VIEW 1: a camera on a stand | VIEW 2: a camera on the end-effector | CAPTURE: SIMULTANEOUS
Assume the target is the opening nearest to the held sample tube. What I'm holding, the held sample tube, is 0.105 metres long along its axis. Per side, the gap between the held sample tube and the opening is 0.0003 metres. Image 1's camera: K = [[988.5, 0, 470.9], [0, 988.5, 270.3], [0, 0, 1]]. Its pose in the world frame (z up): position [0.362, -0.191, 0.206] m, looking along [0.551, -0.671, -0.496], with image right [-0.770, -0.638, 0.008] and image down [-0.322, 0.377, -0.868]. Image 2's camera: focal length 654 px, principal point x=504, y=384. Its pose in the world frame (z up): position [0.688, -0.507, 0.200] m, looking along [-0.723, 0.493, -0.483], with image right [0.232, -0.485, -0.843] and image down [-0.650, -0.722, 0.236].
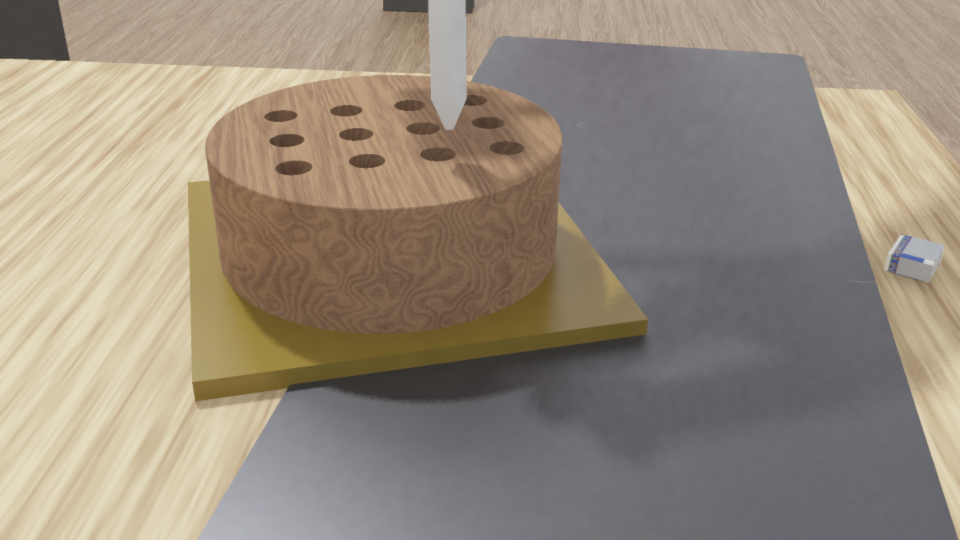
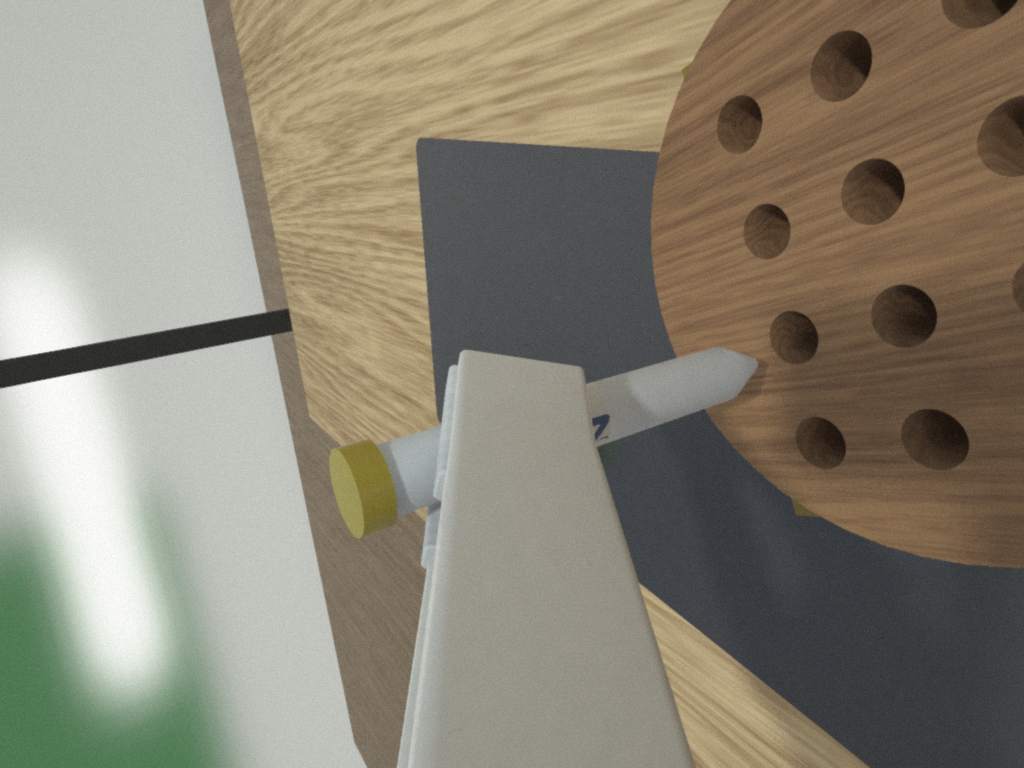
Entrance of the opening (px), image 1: x=438, y=154
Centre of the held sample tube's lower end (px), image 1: x=449, y=128
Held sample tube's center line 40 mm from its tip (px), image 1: x=447, y=21
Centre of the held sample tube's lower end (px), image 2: x=752, y=363
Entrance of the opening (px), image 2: x=793, y=337
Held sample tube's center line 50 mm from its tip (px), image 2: x=596, y=413
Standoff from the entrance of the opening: 0.0117 m
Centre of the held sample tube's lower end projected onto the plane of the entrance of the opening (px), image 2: x=782, y=353
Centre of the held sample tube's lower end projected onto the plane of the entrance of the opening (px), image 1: x=449, y=157

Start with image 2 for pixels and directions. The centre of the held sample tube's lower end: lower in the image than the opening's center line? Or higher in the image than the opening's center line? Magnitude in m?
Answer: Lower, 0.0030 m

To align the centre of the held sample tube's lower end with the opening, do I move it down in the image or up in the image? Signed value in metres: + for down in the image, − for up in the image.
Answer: -0.0030

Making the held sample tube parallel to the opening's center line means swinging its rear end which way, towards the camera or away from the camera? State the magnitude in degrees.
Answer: Away, 1 degree

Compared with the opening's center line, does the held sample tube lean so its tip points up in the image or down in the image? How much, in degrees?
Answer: Down, 1 degree

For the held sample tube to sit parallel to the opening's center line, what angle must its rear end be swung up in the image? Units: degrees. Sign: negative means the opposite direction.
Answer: -1

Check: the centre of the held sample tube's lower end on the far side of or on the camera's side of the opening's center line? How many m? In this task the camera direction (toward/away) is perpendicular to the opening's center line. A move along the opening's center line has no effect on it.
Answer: Far side, 0.0044 m

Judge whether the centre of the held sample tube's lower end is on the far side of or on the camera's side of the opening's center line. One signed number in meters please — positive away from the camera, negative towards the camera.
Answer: +0.0044
